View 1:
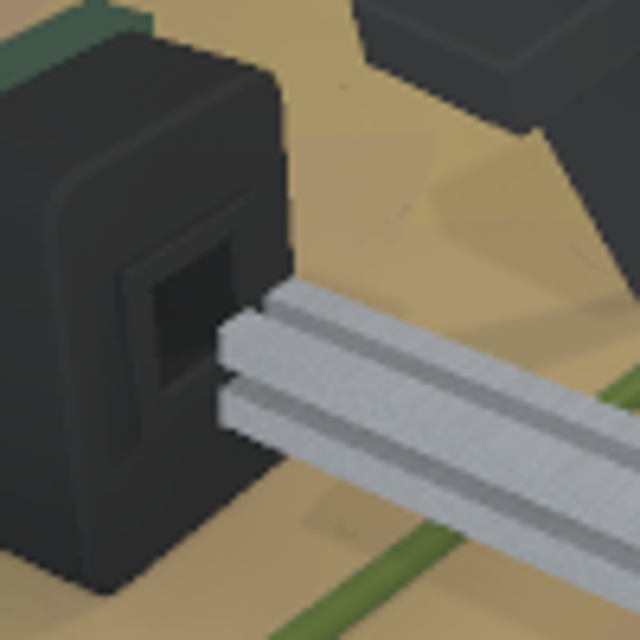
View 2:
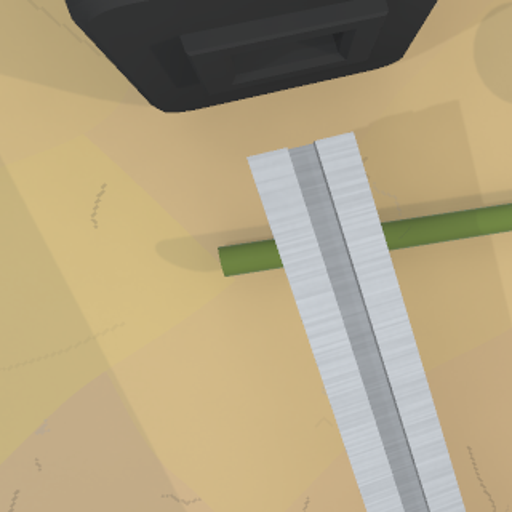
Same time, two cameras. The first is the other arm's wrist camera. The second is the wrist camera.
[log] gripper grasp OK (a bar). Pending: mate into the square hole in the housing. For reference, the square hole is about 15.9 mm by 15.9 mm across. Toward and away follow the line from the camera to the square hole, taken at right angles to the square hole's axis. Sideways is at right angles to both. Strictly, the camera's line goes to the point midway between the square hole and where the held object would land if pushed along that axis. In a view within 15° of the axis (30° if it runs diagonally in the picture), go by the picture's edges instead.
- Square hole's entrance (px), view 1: [202, 314]
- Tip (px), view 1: [258, 349]
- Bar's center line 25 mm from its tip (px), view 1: [411, 415]
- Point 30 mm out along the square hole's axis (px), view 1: [379, 380]
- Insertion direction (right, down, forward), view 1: [-0.85, -0.21, 0.48]
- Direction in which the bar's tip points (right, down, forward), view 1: [-0.85, -0.25, 0.47]
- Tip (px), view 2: [298, 148]
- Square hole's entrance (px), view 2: [290, 58]
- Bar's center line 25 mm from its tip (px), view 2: [350, 309]
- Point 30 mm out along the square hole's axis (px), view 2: [354, 260]
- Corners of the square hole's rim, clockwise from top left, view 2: [231, 57], [348, 32], [340, 59], [238, 82]
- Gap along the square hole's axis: 12 mm
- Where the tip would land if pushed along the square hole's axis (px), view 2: [270, 62]
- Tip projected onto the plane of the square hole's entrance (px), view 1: [188, 323]

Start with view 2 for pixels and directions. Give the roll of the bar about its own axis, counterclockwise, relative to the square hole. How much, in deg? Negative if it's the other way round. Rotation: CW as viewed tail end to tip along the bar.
0

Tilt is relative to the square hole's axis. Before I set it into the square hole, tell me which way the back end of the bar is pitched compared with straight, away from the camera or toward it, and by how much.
Away from the camera by 3°

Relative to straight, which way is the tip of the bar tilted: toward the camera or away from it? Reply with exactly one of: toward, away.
toward

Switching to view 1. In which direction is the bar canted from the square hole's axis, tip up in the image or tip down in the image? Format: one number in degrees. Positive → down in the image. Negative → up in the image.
-2

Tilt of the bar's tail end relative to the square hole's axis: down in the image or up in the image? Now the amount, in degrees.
2° down
